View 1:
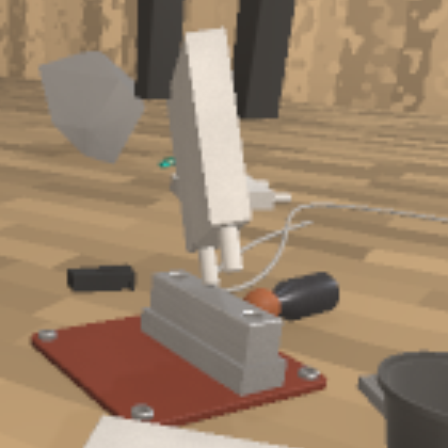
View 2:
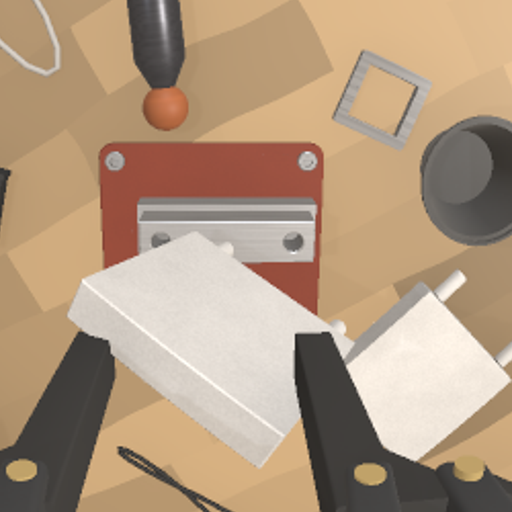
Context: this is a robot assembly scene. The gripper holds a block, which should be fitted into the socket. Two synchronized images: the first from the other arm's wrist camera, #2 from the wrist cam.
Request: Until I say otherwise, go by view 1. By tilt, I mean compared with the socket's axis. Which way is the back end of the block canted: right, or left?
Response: It's canted left.
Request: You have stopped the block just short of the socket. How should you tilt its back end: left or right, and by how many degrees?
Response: Right, 13.6°
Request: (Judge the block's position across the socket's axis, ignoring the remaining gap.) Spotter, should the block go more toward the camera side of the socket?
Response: No
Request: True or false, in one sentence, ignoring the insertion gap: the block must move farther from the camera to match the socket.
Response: True, it must move farther from the camera.
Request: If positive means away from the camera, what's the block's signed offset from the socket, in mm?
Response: -18.2 mm
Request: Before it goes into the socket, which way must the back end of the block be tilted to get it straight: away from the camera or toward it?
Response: The back end must be tilted 22.8° toward the camera.
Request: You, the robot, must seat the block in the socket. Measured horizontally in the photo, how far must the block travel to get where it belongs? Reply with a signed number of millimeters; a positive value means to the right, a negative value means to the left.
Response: -1.9 mm
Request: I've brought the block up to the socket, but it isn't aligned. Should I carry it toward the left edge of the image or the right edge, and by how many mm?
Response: The left edge, 1.9 mm
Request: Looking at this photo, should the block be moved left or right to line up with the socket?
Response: It should be moved left.
